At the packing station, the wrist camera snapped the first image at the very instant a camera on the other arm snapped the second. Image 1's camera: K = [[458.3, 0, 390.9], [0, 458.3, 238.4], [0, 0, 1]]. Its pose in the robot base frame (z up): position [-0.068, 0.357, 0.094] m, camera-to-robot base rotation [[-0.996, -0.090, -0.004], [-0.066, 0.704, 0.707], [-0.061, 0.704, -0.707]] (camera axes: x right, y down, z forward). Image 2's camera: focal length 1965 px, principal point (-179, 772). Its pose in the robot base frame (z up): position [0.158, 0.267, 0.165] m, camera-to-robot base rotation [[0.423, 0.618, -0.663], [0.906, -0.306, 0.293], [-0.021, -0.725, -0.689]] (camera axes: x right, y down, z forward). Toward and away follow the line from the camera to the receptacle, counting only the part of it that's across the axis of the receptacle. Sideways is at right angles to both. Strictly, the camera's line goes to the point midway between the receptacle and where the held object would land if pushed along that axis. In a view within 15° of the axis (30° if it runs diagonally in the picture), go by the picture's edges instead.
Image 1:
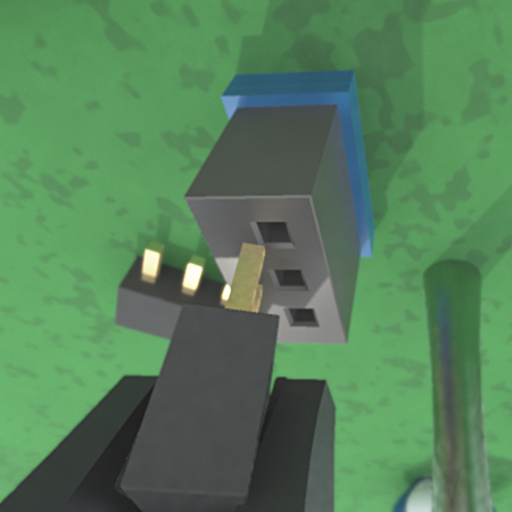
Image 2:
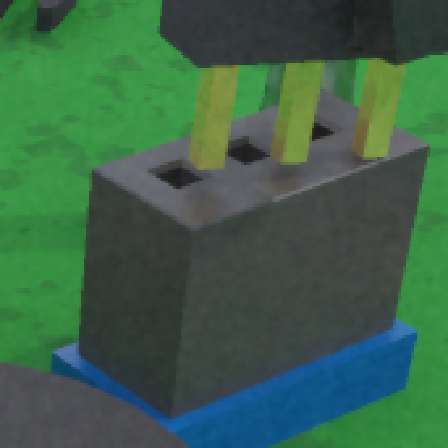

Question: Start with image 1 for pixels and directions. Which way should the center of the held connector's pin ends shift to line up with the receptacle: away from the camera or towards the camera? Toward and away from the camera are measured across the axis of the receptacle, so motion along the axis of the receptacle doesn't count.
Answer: Towards

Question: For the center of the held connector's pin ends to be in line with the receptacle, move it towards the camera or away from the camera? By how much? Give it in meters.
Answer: Towards, 0.0037 m

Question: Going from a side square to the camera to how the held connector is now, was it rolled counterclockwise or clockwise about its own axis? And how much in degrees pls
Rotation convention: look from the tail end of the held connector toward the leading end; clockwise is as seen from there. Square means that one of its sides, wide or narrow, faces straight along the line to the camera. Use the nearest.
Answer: Counterclockwise, 6°

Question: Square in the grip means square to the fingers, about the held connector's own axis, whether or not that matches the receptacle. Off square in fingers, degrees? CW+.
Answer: +18°

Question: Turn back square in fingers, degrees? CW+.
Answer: -18°

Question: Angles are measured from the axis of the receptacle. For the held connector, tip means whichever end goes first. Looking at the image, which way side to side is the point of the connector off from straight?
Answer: Left

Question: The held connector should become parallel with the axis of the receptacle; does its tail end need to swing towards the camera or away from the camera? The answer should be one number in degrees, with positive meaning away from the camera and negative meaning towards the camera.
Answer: -4

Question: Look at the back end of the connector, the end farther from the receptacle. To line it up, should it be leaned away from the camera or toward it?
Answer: Toward it

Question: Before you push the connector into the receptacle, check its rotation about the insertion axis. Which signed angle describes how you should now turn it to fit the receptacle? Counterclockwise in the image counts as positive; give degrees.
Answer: +18°

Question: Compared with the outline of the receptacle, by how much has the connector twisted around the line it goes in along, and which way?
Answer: Clockwise, 18°.
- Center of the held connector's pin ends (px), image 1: (252, 288)
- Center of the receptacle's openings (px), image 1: (288, 280)
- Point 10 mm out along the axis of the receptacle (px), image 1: (276, 324)
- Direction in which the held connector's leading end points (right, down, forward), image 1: [0.01, -0.77, 0.64]
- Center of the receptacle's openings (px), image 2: (247, 149)
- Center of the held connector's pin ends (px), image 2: (287, 158)
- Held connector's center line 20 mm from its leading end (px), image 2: (315, 6)
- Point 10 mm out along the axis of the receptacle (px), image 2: (256, 79)
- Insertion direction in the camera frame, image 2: [0.02, 0.72, 0.69]
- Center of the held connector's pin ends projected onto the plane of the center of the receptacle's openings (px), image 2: (286, 167)
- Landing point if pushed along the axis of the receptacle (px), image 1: (254, 283)

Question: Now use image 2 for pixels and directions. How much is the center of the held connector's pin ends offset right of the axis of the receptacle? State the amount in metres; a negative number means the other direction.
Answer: 0.0056

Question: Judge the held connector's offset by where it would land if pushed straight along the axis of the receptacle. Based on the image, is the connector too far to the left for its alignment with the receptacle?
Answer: No
